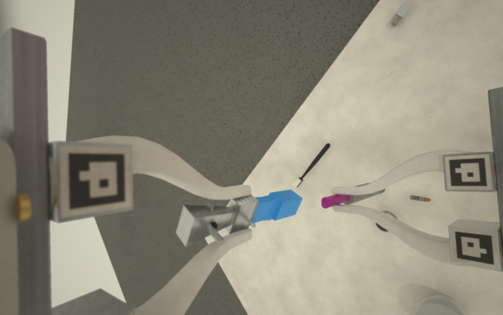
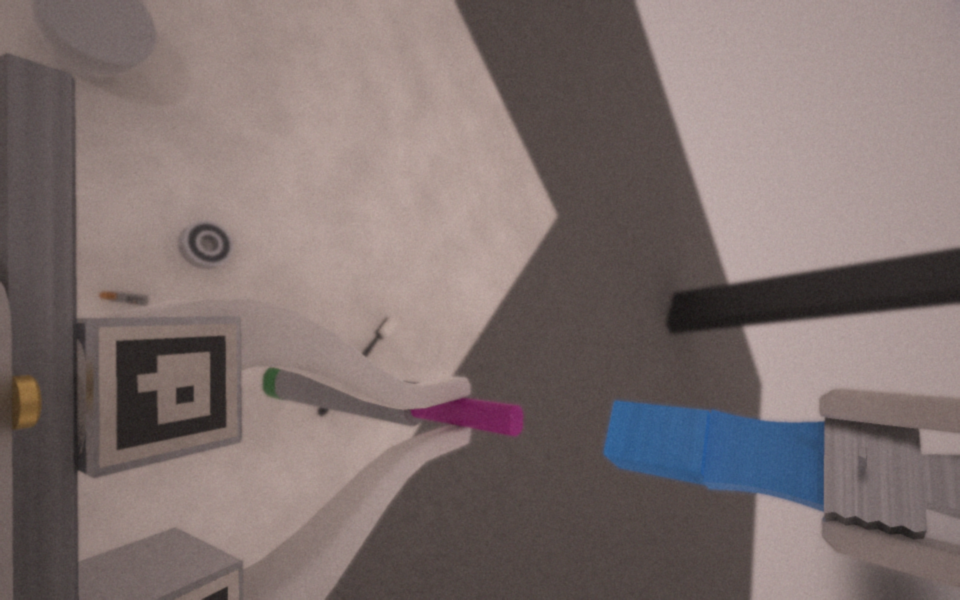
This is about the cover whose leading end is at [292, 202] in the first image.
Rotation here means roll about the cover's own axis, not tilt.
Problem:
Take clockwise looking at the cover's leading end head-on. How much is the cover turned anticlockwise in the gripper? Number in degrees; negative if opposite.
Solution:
28
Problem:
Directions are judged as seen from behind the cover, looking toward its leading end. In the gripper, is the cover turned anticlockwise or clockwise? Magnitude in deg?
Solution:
28° clockwise
